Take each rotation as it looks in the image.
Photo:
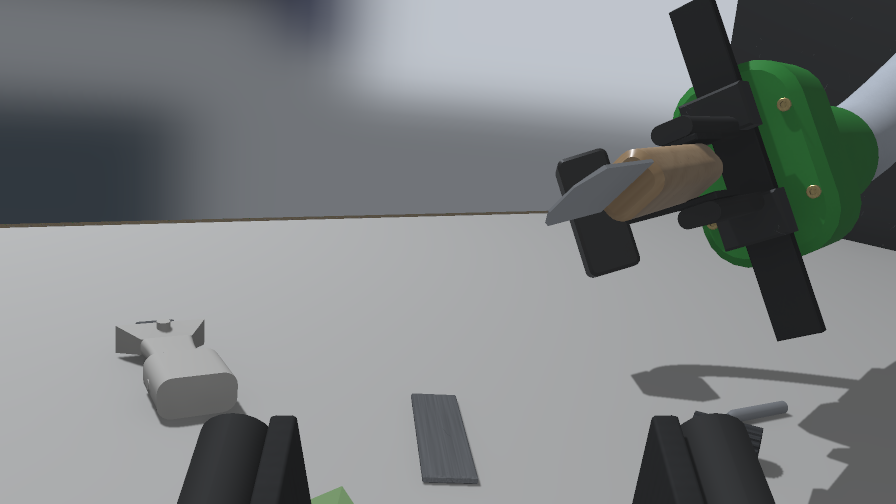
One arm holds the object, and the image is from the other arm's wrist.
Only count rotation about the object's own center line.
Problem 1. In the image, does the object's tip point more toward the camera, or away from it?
toward
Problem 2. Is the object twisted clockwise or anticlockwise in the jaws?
anticlockwise
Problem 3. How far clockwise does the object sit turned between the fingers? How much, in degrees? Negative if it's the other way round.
-23
